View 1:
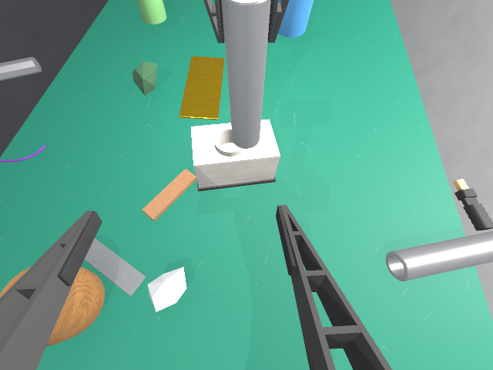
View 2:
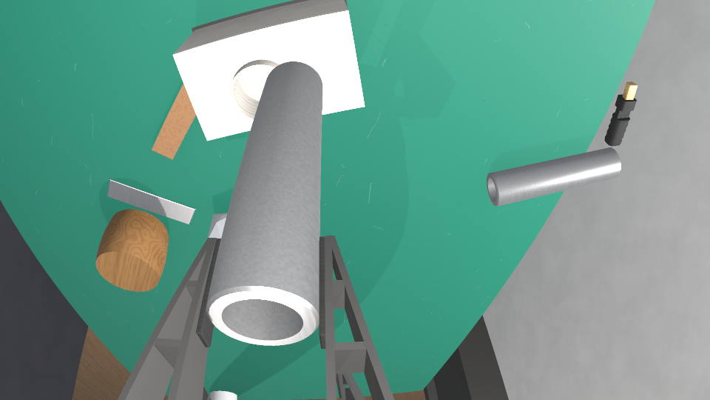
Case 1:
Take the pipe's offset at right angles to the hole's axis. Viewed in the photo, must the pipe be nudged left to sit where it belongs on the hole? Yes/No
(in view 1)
Yes

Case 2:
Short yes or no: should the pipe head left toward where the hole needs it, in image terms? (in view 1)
Yes

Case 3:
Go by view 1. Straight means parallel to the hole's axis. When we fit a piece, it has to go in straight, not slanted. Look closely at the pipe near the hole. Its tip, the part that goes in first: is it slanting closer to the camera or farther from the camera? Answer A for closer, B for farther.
B

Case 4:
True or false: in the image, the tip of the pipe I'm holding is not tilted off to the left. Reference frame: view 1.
True

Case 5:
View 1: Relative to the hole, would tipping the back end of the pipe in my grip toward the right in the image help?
Yes

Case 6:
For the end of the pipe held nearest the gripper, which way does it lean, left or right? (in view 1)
left

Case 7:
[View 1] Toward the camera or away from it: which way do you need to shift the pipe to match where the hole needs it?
Toward

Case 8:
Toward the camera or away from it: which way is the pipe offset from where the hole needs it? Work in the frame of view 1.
Away
